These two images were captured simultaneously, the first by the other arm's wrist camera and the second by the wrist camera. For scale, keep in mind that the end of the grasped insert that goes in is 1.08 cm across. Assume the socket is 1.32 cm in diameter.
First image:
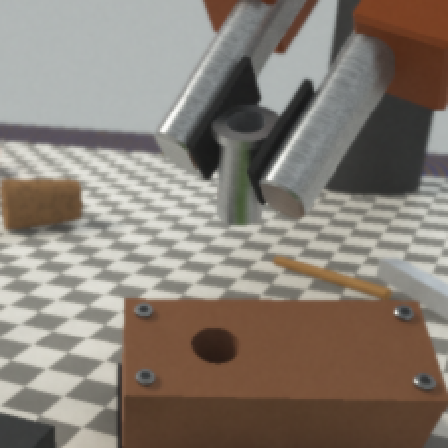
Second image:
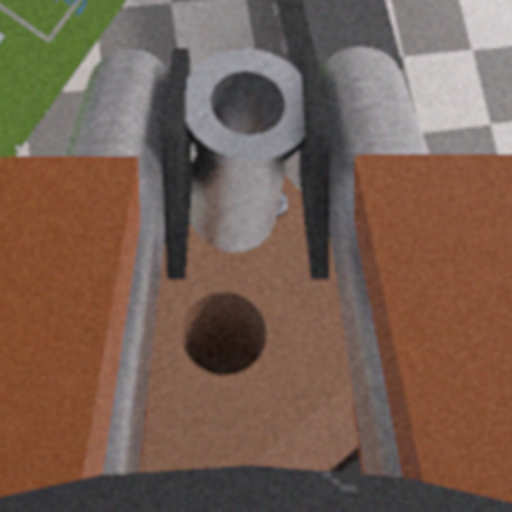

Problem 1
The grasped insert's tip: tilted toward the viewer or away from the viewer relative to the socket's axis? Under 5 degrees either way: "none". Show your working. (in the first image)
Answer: If it were straight, the grasped insert would be seen about 50° from end-on
It's seen about 52° from end-on
Its rear end leans 52 - 50 = 2° away from the viewer, so its tip points toward the viewer
=> none

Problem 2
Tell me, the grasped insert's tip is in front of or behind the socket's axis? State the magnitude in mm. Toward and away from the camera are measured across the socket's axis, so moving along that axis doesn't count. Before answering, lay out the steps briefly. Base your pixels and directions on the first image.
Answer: The first image: tip at (239, 211), socket at (215, 345)
The second image: tip at (232, 211), socket at (224, 332)
Let g be the gap along the axis, d the offset away from the first image's camera, and s the offset to the right in the first image
s ≈ -0.1 mm
In the first image it looks 32.2 mm out along the axis: 0.65 g + 0.76 d = 32.2
In the second image it looks 14.1 mm out along the axis: 0.41 g - 0.84 d - 0.36 s = 14.1
Solving: g = 44.0 mm, d = 4.7 mm
=> 4.7 mm behind

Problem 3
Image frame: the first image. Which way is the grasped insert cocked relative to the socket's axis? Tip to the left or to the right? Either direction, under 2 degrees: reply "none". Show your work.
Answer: Tip at (239, 211)
20 mm back along its center line: (245, 138)
If it were straight, that would be at (252, 140)
The difference has a component of 7.4 px to the left
At about 4.69 px/mm, that's 7.4 / 4.69 = 1.6 mm
Its rear end leans asin(1.6 / 20) = 5° that way, so its tip points to the right
=> right
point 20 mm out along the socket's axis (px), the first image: (224, 295)
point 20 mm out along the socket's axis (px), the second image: (220, 272)
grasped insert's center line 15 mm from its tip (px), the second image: (241, 146)
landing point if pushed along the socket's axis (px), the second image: (237, 359)
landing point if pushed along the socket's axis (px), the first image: (217, 332)

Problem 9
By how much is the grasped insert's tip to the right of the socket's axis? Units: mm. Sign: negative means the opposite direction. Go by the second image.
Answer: +1.9
